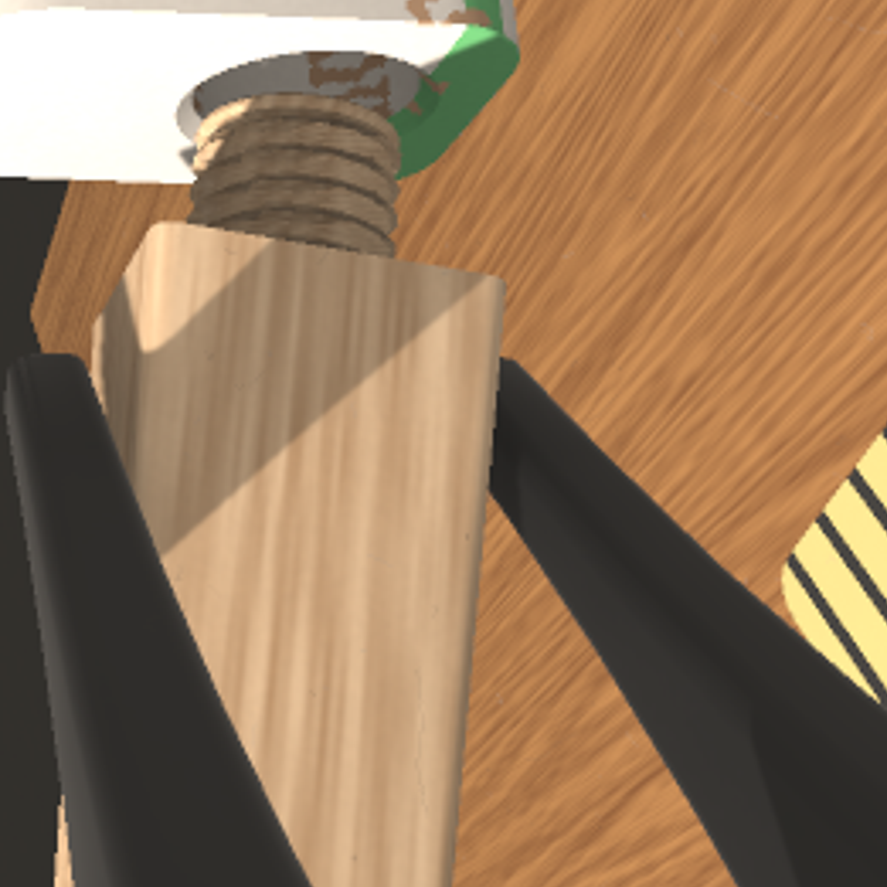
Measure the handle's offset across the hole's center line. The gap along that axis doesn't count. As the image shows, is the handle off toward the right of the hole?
No
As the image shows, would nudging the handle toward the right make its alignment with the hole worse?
No
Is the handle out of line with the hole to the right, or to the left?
left
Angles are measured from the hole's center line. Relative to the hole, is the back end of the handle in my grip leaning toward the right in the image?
No
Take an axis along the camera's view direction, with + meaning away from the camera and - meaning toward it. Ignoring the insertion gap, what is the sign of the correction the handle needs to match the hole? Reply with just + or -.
-
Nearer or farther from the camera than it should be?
farther
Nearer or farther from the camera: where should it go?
nearer
